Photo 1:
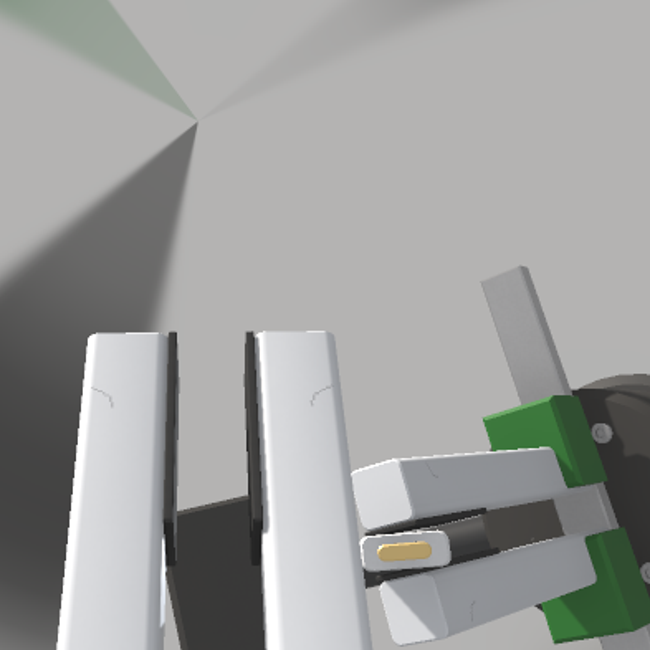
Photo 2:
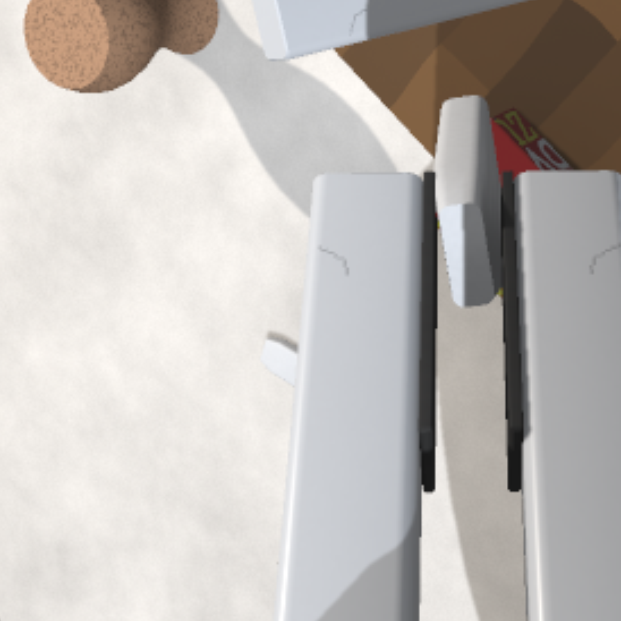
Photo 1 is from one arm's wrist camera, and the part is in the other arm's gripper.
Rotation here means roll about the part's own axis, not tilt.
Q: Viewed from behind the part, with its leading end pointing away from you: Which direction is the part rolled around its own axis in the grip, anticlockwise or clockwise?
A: Anticlockwise

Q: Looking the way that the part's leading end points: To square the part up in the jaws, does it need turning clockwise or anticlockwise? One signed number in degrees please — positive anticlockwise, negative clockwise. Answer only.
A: -8

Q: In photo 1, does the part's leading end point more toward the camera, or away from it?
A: Toward
